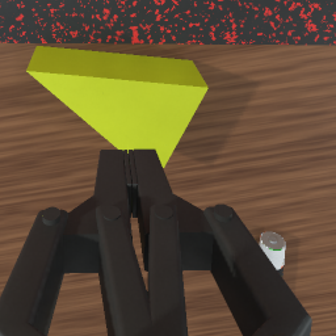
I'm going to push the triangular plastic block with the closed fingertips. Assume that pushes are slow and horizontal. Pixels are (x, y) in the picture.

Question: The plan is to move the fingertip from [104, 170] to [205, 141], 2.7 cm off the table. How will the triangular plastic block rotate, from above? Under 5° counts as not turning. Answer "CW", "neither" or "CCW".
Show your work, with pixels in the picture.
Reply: In the picture, it goes mostly right.
The center of mass is at [128, 98]. Projected to the push's height, it's at [129, 102].
The push's line passes below the center of mass.
Pushing right, below the center of mass, turns it counterclockwise.
Answer: CCW
